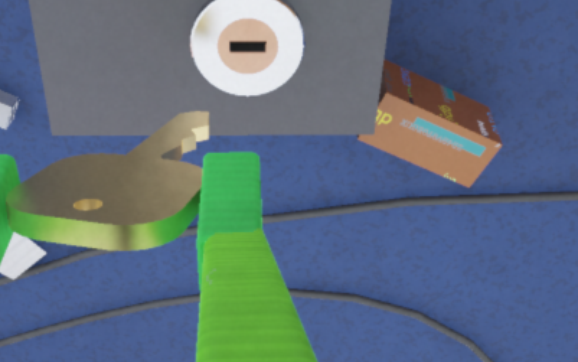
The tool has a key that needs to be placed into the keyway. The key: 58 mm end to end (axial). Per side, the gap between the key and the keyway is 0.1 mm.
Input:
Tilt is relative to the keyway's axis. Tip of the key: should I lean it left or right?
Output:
Left.

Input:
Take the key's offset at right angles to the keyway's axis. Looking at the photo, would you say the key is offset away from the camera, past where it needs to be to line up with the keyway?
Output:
Yes

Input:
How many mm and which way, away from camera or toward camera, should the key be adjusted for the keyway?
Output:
7 mm toward the camera.

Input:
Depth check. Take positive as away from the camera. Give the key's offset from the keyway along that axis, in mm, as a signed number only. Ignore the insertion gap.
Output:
+7

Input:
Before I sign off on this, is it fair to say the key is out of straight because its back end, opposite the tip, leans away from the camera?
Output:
No

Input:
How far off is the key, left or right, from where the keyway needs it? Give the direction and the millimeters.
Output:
10 mm left

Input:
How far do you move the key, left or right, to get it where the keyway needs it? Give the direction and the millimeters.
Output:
10 mm right

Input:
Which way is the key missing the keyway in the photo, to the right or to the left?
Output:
It's missing it to the left.
